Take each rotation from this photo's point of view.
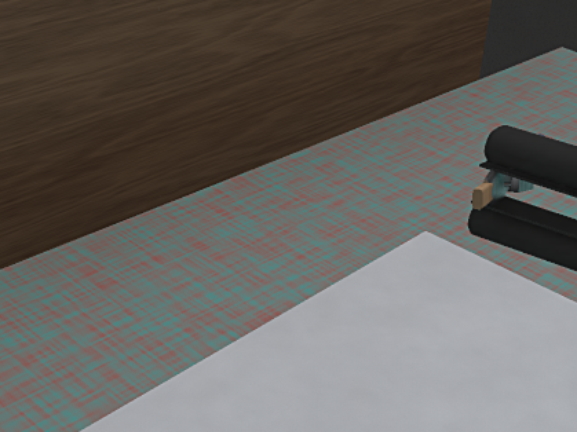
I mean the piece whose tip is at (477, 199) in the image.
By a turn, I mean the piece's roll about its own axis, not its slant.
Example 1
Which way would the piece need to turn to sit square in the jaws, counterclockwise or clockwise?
clockwise
